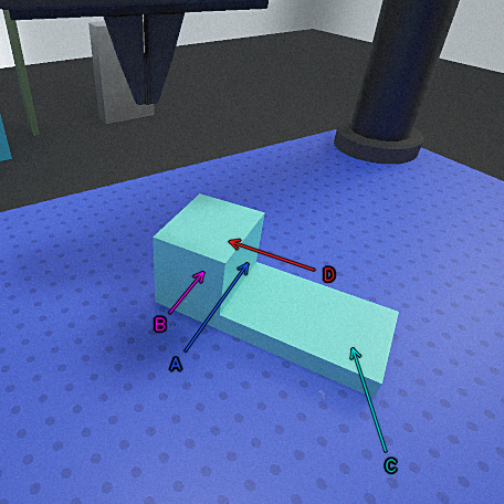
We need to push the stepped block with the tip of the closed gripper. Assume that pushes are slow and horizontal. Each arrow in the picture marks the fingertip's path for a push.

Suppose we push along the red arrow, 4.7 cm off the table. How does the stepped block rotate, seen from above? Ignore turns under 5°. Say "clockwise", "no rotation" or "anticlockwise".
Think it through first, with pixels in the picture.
The push goes from (314, 269) to (230, 241).
In the picture, it goes mostly left.
The center of mass is at (238, 277). Projected to the push's height, it's at (243, 246).
The push's line passes through the center of mass.
Pushing left, through the center of mass, slides it with almost no turn.
Answer: no rotation
